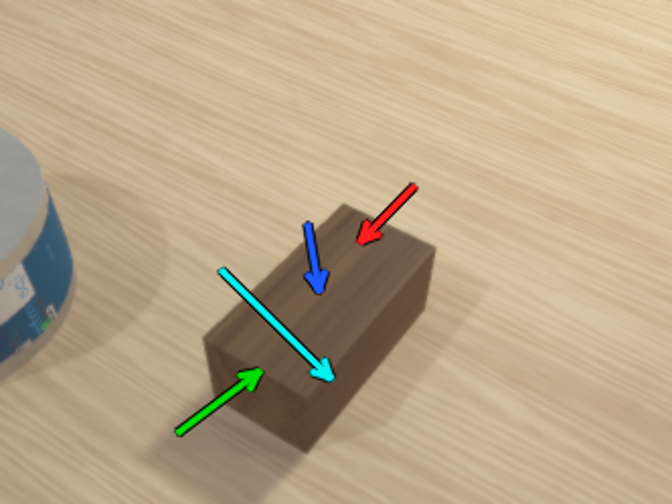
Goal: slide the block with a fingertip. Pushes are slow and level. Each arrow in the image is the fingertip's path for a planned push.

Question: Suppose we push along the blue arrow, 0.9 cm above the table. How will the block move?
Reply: It slides, and turns clockwise by about 20° (seen from above).
